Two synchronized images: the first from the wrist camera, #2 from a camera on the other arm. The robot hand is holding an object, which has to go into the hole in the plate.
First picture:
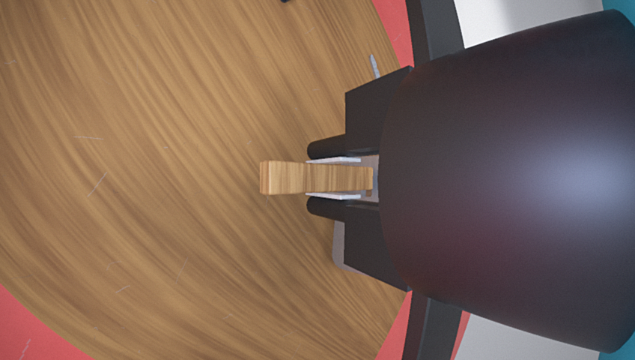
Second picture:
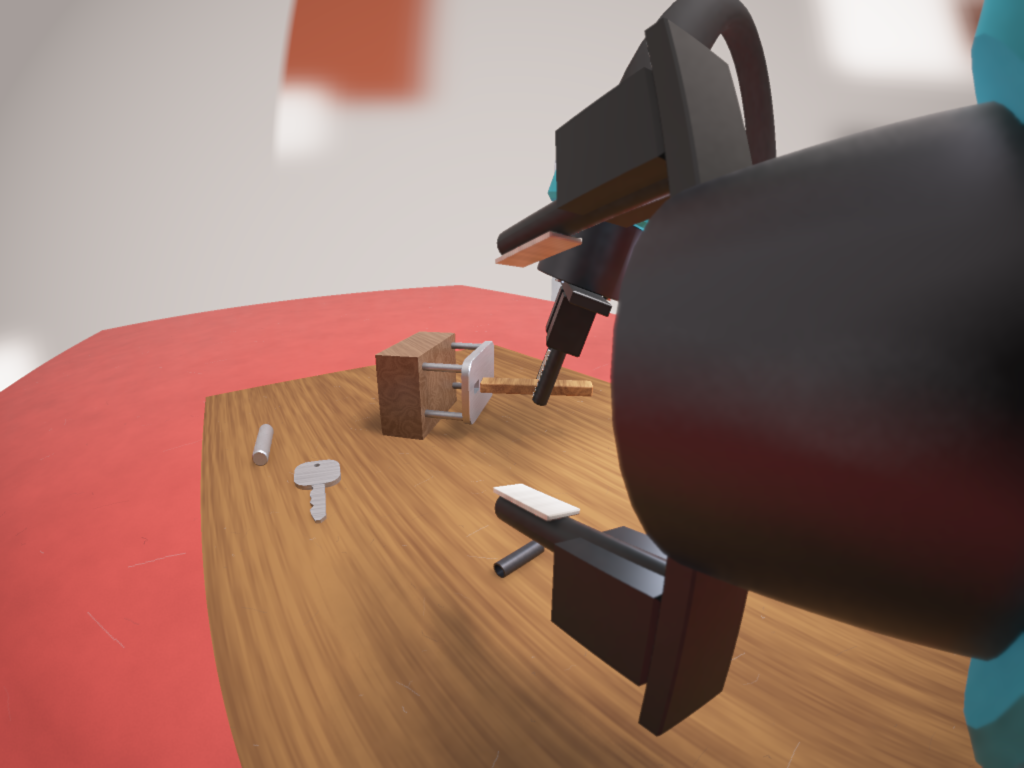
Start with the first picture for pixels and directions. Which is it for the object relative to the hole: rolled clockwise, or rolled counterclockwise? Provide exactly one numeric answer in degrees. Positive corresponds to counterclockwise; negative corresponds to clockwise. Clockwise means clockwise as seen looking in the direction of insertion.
0
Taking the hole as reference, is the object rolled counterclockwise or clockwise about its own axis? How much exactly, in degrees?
0°
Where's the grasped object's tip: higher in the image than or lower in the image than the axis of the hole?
Higher
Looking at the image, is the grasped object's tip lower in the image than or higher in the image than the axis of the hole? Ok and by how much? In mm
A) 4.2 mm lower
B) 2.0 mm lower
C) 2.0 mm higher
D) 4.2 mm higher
D
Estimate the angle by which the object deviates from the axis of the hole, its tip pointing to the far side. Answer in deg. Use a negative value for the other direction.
1
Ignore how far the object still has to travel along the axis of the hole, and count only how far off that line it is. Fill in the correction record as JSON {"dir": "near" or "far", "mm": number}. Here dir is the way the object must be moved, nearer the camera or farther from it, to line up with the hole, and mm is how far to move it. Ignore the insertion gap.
{"dir": "far", "mm": 2.4}
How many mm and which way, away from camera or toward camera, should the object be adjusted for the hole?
2.4 mm away from the camera.
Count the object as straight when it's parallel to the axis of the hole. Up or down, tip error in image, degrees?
Up 6°
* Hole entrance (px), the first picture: (366, 185)
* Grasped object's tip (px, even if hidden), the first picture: (367, 178)
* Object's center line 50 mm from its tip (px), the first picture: (302, 177)
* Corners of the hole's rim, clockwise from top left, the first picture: (362, 174), (372, 174), (371, 197), (361, 196)
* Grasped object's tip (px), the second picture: (481, 384)
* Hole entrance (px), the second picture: (476, 386)
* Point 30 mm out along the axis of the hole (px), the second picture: (522, 390)
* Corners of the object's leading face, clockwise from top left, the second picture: (482, 378), (482, 386), (480, 392), (480, 383)
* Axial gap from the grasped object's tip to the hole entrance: 4.1 mm
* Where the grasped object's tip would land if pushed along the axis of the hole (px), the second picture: (475, 384)
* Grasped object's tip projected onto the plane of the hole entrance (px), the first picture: (371, 179)
